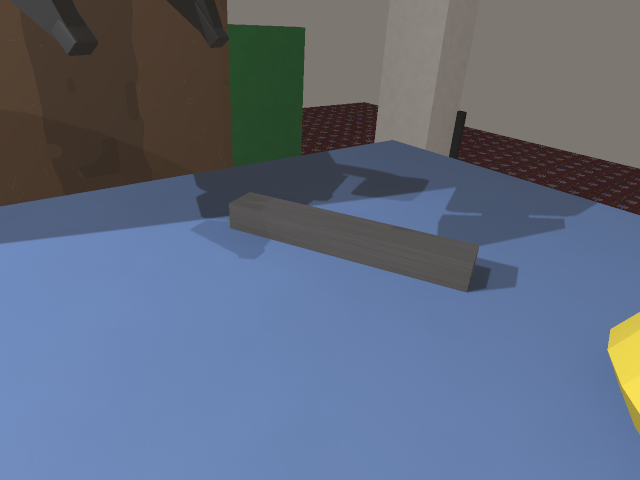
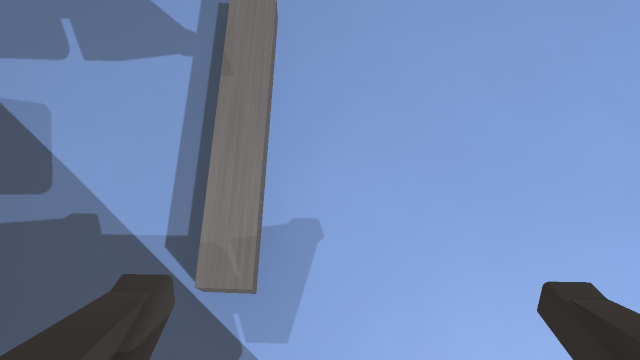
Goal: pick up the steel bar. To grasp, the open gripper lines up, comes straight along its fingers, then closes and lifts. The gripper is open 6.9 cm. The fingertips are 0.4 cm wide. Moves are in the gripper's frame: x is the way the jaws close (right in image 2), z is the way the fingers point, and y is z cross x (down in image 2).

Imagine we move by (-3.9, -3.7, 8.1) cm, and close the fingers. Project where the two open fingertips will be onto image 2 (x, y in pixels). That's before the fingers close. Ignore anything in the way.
(114, 45) and (327, 52)

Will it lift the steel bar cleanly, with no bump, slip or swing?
No.
